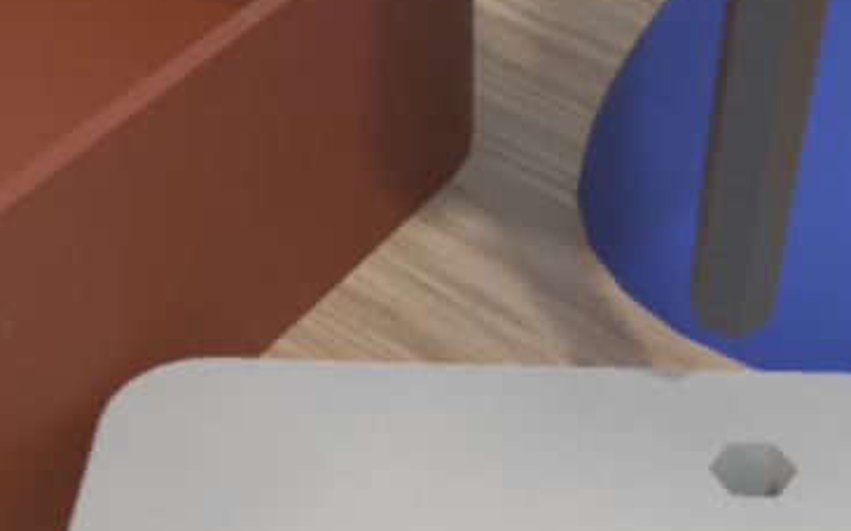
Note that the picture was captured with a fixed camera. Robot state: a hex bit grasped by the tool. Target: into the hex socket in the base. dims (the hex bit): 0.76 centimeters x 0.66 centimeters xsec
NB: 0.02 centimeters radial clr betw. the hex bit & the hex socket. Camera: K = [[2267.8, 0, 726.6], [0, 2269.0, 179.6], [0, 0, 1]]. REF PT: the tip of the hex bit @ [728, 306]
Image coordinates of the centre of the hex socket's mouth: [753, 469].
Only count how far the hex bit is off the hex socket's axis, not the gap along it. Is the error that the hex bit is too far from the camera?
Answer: Yes
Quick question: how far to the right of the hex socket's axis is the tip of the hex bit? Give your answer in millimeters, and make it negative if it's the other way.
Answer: -3.4
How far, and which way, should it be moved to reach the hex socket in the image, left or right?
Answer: 3.4 mm right
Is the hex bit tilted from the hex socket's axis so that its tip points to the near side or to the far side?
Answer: Far side
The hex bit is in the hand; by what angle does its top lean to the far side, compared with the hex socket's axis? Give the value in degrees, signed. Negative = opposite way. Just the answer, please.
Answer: -14.9
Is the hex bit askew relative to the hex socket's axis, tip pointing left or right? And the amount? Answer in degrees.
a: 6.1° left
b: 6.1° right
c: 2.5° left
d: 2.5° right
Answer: c
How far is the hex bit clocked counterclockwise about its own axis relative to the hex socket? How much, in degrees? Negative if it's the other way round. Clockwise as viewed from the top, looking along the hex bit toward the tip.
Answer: -21.9
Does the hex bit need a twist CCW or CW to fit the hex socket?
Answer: It needs a 21.9° twist CCW.
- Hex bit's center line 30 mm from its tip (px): [765, 66]
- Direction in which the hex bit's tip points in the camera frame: [-0.09, 0.64, 0.76]
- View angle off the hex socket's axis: 48.0°
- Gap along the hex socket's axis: 16.1 mm
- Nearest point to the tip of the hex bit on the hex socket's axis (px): [766, 326]
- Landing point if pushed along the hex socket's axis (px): [716, 448]
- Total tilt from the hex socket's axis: 15.1°
